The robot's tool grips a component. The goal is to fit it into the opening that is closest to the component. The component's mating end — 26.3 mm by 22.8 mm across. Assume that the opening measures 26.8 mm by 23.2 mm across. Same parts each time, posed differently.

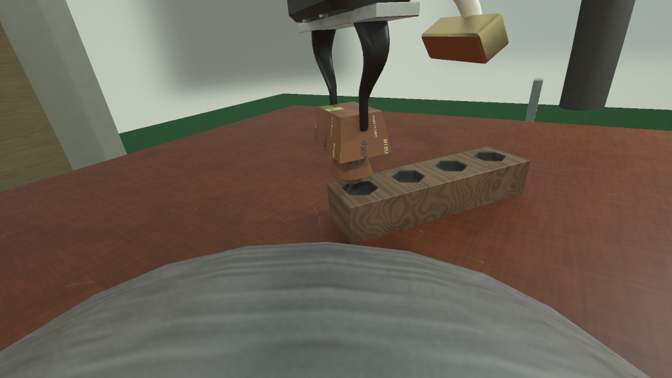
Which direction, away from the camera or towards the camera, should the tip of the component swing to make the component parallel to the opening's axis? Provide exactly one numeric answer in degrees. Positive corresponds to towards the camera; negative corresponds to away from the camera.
0.0
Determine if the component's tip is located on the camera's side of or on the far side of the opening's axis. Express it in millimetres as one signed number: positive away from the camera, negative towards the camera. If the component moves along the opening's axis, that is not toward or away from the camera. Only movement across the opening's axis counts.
6.1
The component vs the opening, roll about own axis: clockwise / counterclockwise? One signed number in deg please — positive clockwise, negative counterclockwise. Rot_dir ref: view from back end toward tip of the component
0.0
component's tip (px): (351, 178)
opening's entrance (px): (359, 187)
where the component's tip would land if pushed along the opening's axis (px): (351, 184)

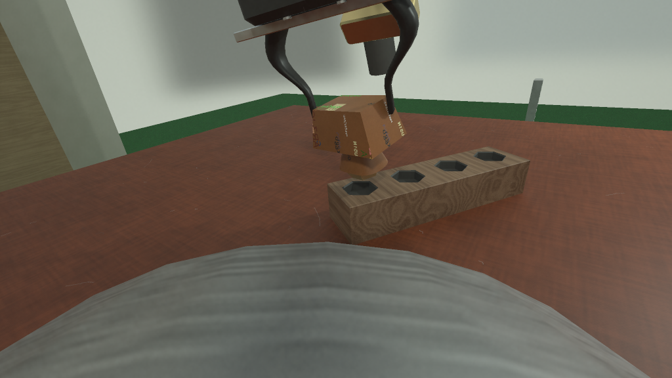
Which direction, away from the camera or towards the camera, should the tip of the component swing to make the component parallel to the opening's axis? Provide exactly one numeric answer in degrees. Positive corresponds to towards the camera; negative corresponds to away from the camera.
5.1
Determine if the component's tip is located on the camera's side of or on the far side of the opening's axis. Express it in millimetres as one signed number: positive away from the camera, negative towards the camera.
-0.2
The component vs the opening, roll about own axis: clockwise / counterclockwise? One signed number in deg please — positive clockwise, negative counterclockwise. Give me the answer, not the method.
-23.4
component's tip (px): (365, 173)
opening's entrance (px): (359, 187)
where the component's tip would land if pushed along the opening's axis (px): (365, 187)

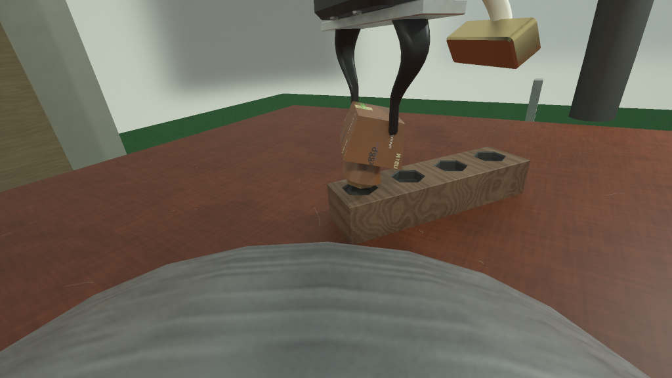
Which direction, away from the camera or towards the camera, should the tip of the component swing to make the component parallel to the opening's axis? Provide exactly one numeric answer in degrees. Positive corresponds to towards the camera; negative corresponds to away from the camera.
0.1
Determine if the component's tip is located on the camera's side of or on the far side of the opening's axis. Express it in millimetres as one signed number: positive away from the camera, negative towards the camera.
-2.7
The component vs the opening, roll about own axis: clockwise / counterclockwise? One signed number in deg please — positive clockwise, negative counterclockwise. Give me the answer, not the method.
19.7
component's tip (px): (359, 182)
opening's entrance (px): (359, 187)
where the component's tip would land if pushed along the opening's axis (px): (359, 189)

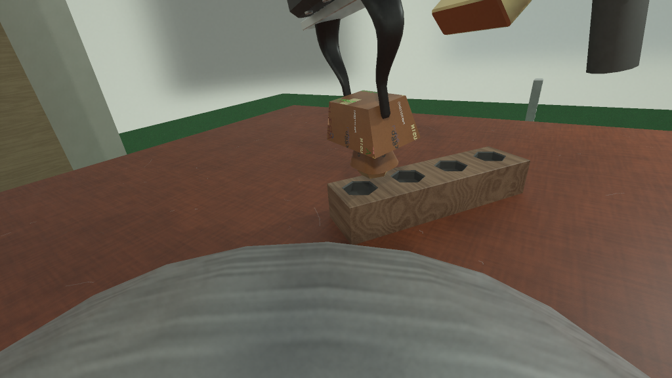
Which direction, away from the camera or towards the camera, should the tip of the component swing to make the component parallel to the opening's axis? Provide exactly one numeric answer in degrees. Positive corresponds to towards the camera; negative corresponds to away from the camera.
3.9
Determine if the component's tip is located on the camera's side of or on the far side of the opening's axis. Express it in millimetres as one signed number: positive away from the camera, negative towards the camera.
-2.6
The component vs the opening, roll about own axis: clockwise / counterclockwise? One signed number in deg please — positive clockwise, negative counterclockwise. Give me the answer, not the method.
-10.6
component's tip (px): (374, 172)
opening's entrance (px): (359, 187)
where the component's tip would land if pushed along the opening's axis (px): (375, 188)

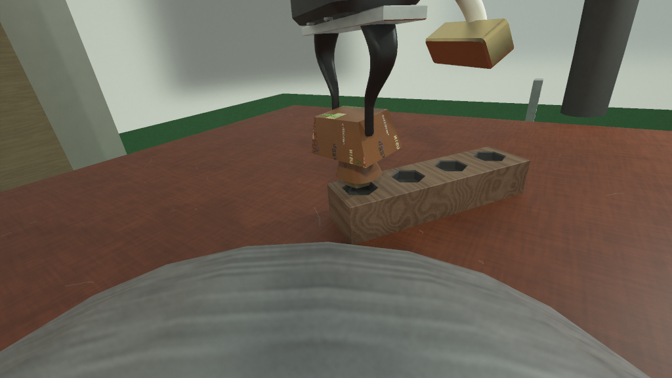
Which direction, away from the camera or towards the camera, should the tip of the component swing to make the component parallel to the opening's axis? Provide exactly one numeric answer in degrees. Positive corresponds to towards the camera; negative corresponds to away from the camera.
1.8
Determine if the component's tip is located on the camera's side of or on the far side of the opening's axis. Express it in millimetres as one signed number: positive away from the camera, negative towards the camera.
3.2
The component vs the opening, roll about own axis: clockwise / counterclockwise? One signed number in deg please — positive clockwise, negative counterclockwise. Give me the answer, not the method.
-20.8
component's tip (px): (359, 182)
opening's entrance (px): (359, 187)
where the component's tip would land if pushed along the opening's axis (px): (359, 185)
